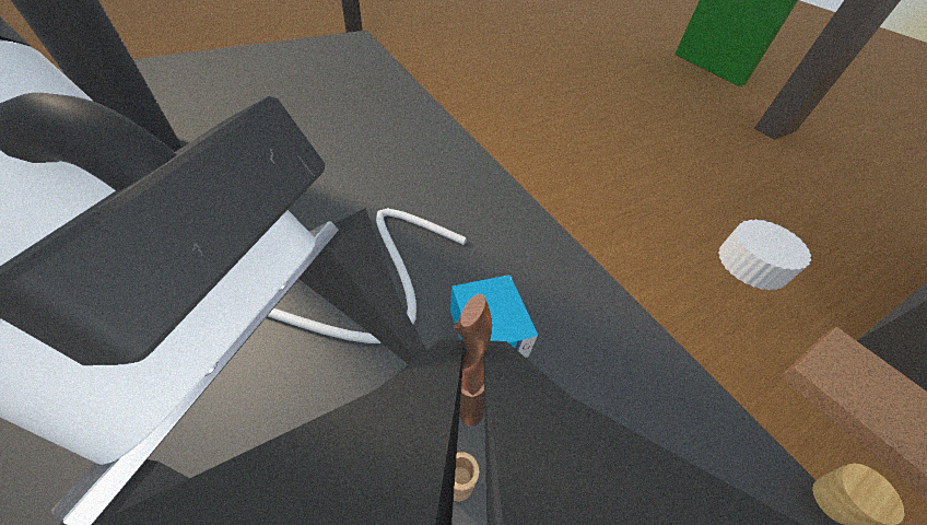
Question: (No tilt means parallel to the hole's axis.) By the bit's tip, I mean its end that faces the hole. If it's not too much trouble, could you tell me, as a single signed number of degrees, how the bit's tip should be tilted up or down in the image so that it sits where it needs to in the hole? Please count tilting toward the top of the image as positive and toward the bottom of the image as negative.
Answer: -3°
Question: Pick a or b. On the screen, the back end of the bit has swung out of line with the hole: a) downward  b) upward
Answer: a
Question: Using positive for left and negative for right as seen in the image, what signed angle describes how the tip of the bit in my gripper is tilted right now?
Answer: -4°
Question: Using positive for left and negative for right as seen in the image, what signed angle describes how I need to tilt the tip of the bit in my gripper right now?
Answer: 4°
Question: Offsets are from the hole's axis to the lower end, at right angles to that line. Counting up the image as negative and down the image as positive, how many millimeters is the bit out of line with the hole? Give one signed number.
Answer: -9.3 mm
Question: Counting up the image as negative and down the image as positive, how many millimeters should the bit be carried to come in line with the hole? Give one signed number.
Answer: +9.3 mm
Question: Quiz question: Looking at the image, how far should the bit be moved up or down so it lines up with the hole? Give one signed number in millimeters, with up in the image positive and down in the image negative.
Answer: -9.3 mm
